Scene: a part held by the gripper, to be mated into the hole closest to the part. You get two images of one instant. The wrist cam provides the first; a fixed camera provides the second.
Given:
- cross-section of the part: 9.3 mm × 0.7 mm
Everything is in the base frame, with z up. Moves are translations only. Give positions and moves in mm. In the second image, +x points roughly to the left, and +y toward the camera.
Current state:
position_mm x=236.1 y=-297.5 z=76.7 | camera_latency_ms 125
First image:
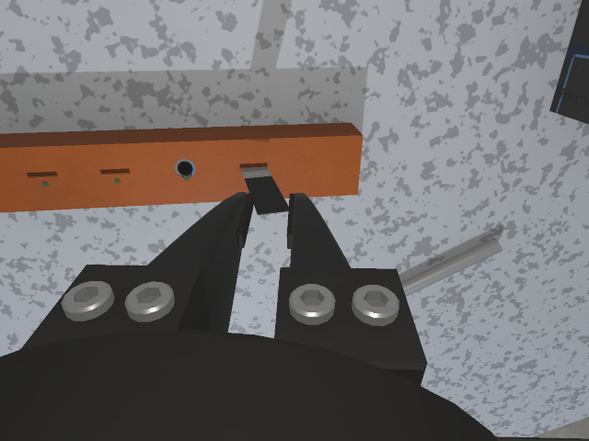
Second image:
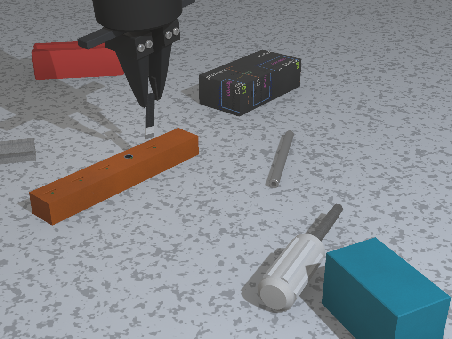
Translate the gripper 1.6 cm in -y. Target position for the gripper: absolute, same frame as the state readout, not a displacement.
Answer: x=236.1 y=-313.5 z=76.7
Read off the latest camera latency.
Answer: 125 ms
